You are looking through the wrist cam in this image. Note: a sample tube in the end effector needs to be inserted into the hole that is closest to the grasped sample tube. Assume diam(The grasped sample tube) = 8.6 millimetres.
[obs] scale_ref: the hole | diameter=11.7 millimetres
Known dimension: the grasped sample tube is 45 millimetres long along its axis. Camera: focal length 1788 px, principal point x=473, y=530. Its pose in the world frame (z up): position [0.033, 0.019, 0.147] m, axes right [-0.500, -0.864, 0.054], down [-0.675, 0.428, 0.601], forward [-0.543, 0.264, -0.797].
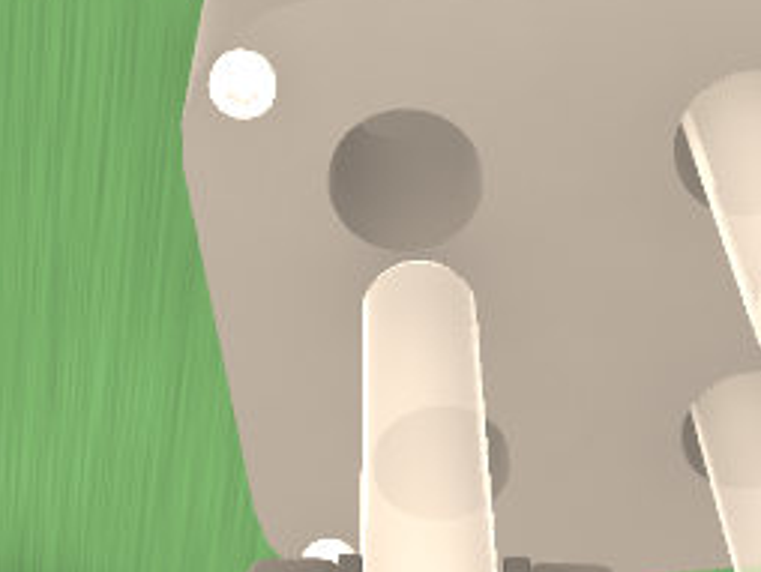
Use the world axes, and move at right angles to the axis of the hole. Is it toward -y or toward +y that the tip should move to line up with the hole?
-y
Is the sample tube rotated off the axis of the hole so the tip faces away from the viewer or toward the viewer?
Toward
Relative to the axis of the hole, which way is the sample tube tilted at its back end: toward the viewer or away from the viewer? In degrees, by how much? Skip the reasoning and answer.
Away, 4°
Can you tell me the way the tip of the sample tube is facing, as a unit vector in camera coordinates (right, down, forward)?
[-0.04, -0.66, 0.75]
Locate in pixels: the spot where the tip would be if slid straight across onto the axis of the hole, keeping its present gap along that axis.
x=406, y=198
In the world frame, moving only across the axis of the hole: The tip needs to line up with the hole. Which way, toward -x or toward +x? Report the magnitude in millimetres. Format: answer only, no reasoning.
+x, 8 mm
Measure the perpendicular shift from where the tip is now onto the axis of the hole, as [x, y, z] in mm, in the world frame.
[8.1, -3.8, 0.0]
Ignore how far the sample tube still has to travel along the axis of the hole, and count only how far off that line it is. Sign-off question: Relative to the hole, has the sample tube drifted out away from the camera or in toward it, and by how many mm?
Out away from the camera, 9 mm
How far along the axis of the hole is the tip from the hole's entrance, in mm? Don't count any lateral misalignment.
3 mm
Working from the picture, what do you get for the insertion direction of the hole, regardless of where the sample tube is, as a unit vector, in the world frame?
[0.00, 0.00, -1.00]
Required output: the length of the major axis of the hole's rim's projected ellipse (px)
156 px
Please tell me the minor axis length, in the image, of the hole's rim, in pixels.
142 px
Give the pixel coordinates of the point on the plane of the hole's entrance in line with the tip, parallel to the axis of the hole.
x=417, y=286
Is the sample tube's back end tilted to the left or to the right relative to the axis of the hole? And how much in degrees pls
Left, 1°
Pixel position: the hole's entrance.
x=405, y=182
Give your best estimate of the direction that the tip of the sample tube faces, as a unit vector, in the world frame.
[0.06, -0.04, -1.00]
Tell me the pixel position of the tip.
x=418, y=303
